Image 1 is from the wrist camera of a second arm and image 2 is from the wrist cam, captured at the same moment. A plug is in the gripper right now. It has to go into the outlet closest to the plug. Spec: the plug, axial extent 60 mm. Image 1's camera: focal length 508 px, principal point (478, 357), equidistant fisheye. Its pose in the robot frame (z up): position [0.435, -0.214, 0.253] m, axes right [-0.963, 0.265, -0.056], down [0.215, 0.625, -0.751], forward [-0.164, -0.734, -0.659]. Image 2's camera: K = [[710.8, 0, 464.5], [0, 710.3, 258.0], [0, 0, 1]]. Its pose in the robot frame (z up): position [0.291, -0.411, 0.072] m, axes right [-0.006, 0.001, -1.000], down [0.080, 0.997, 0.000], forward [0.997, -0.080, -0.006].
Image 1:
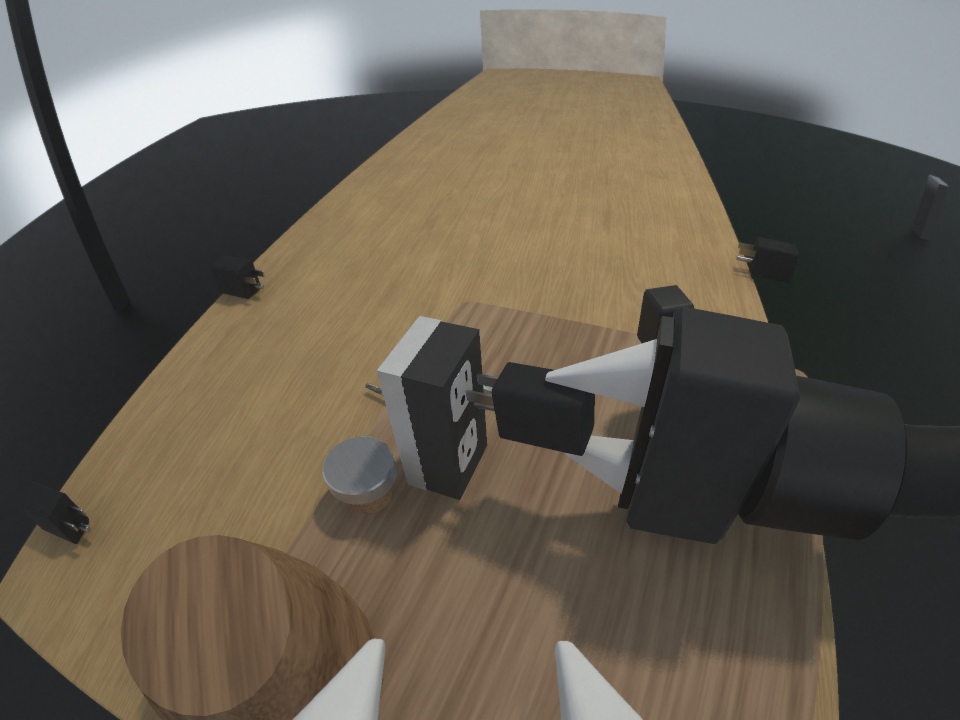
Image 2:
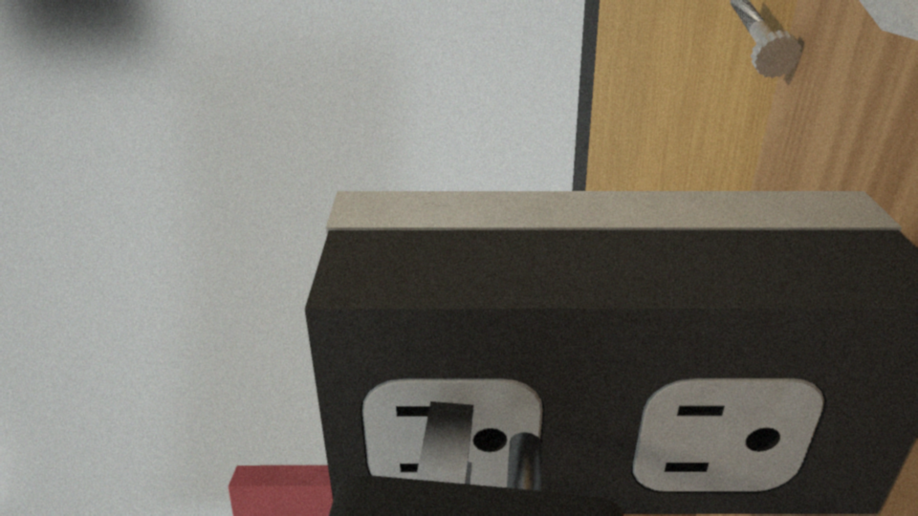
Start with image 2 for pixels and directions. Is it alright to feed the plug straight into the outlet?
Not yet. Swing the plug's rear end 5.9 degrees right and 2.3 degrees toward the camera, pivoting on its tip. Shift the plug 0.51 cm left and 0.47 cm away from the camera. Then push it straight in.
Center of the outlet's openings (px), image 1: (462, 391)
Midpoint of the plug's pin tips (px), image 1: (473, 394)
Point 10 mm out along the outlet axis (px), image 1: (480, 396)
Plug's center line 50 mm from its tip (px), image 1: (567, 413)
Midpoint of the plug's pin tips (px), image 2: (486, 437)
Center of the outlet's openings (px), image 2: (452, 440)
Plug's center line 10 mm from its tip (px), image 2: (480, 493)
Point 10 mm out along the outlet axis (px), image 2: (452, 492)
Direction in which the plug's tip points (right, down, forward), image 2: [0.10, -0.57, 0.81]
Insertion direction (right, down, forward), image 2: [-0.01, -0.54, 0.84]
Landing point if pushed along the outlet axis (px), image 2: (485, 418)
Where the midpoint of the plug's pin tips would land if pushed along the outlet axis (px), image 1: (466, 392)
